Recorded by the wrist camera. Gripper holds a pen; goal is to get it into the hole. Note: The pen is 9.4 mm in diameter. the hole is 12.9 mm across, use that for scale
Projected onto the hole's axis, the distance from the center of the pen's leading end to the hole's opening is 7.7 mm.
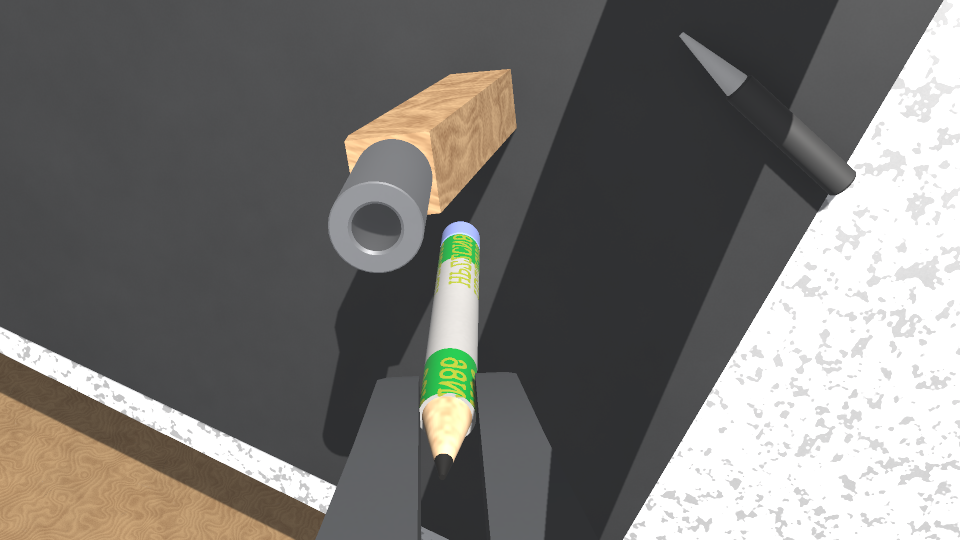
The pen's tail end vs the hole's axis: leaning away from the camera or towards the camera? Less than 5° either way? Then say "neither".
neither

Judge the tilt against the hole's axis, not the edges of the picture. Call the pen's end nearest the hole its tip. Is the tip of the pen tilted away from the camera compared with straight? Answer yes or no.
no

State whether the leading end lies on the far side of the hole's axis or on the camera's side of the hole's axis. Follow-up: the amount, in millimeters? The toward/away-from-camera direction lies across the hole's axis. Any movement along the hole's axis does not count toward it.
camera's side, 4.3 mm

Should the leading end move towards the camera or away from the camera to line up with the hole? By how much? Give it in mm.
away, 4.3 mm

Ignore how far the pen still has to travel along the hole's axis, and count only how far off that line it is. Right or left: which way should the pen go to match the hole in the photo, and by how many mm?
Left, 21.4 mm

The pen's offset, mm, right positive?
21.4 mm

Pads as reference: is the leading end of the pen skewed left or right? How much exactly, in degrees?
right, 4°

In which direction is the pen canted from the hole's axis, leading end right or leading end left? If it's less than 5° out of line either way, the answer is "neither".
neither
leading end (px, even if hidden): [460, 237]
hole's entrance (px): [375, 228]
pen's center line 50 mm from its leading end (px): [453, 335]
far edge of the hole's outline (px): [372, 251]
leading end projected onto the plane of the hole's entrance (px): [461, 228]
